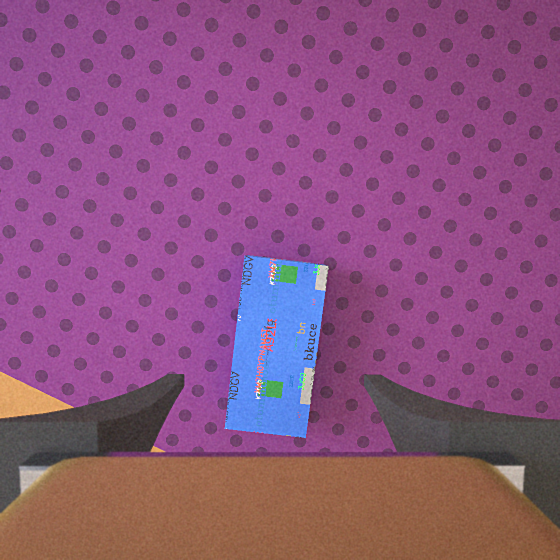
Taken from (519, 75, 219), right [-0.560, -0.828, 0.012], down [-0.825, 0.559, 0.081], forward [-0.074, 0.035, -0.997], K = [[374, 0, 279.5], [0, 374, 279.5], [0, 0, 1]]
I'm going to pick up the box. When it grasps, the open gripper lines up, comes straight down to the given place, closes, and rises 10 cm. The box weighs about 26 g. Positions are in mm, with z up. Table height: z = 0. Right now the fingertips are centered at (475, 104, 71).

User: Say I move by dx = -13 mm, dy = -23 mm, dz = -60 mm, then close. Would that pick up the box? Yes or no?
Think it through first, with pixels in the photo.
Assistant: Open fingertips: (257, 338) and (385, 339)
Their height above the table: 11 mm
Way in: a finger hits the box at (255, 349).
Answer: No
